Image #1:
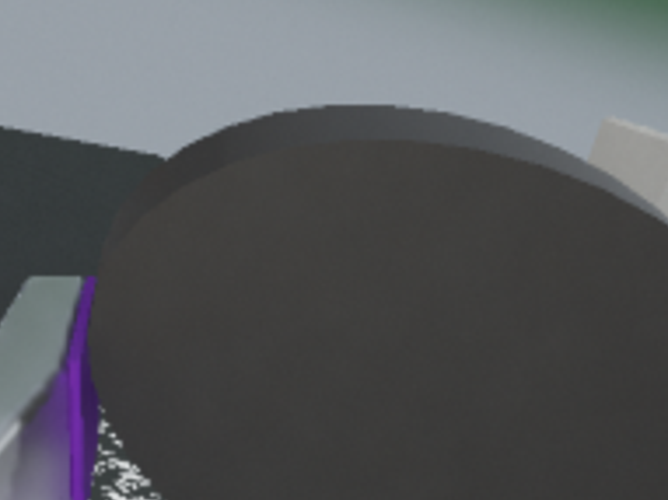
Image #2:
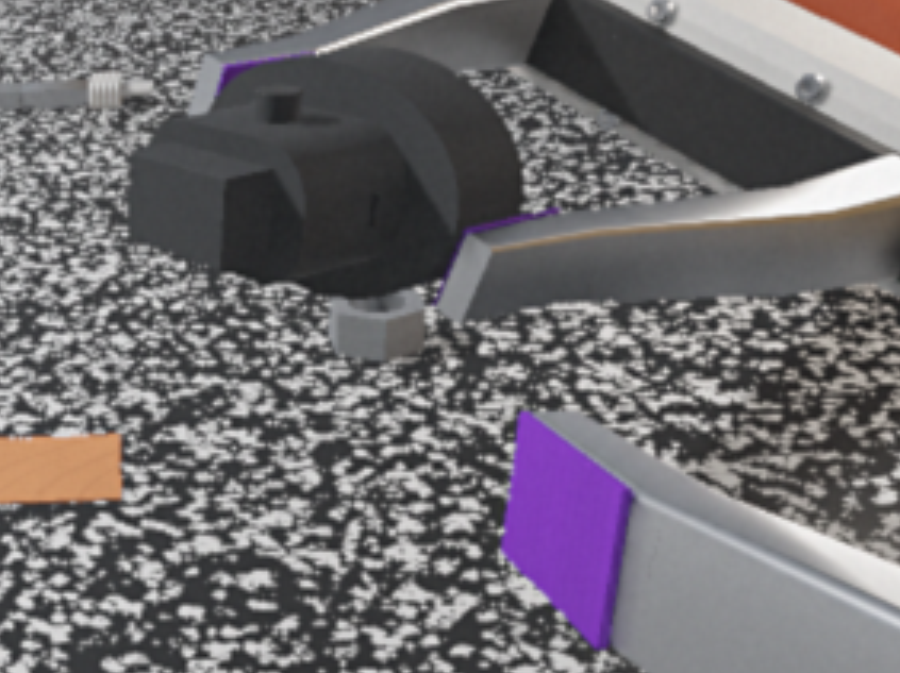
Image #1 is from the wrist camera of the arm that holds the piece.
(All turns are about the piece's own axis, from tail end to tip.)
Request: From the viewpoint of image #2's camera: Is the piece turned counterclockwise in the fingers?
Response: Yes

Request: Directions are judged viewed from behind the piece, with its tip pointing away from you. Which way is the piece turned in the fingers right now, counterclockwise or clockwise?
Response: Clockwise

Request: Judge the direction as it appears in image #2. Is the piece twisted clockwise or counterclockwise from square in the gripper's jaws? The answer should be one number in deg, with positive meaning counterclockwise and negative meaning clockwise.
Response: 17.6
